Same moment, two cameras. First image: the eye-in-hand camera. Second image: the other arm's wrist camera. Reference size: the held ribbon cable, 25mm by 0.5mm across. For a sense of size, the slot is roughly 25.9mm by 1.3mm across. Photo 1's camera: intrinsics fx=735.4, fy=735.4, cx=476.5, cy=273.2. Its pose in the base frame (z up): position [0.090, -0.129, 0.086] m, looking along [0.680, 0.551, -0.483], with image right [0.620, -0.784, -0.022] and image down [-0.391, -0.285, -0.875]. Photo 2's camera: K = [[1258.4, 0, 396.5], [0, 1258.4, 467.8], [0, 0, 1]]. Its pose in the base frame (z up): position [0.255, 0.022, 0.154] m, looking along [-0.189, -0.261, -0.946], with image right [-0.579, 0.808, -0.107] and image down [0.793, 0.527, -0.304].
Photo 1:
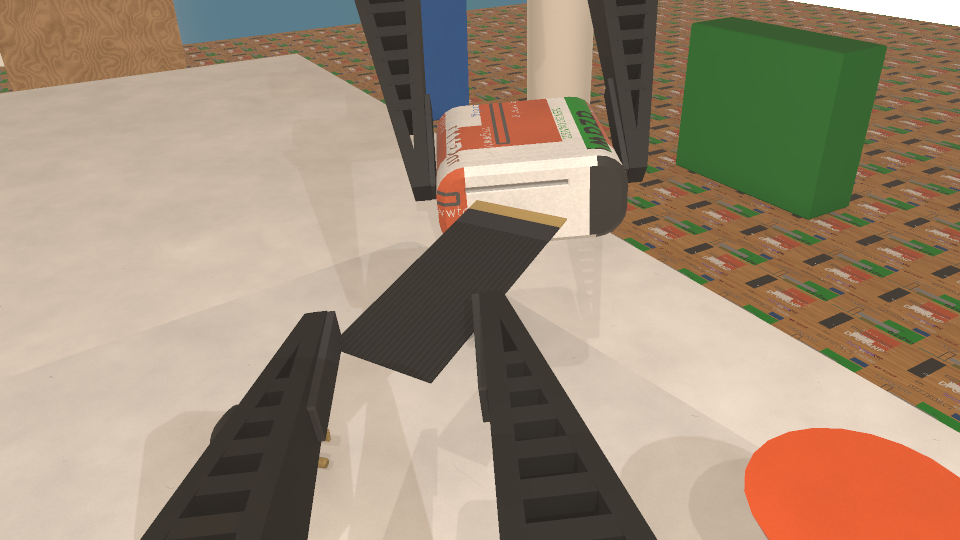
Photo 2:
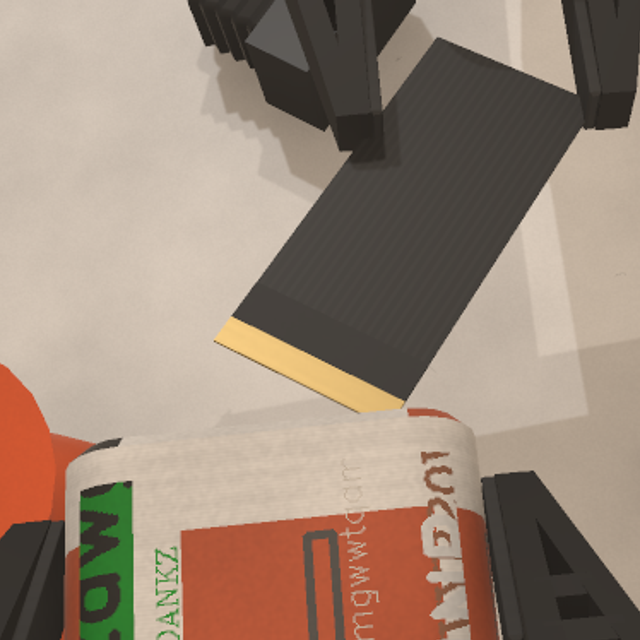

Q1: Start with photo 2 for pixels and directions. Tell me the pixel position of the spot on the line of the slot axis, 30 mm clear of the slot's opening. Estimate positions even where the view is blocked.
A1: (287, 215)

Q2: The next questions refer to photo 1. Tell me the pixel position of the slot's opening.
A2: (516, 186)

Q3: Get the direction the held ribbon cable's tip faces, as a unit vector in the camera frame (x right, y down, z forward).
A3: [0.51, -0.57, 0.64]

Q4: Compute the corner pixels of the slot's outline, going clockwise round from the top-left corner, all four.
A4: (465, 188), (568, 179), (568, 184), (465, 193)

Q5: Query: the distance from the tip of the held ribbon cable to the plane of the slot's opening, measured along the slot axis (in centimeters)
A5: 0.76

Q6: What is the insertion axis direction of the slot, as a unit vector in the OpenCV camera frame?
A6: [-0.05, -0.53, 0.85]

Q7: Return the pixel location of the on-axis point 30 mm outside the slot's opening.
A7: (529, 246)

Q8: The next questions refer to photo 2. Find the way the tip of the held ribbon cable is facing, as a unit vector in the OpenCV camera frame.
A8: [-0.49, 0.78, -0.38]

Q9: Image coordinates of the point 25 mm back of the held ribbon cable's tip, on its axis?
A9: (399, 238)

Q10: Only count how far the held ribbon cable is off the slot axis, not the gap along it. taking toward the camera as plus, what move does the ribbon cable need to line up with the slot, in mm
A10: +2.6 mm

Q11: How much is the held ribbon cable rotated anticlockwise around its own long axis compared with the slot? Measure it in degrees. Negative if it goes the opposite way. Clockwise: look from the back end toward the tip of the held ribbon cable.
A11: 2.2

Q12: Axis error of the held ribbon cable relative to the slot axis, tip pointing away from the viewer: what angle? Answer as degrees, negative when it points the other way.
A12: -3.1

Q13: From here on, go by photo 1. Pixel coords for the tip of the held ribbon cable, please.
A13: (520, 209)

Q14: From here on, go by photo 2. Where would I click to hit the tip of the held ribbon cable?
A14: (299, 383)

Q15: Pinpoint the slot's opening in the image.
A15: (301, 432)

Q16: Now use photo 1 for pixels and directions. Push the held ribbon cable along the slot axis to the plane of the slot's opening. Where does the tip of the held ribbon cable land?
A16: (517, 195)

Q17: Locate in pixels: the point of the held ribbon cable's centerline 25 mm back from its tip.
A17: (467, 267)

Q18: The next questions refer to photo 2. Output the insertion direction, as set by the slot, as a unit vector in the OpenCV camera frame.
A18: [0.09, 0.93, -0.37]

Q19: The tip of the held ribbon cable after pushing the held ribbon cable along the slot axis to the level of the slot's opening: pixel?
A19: (303, 440)
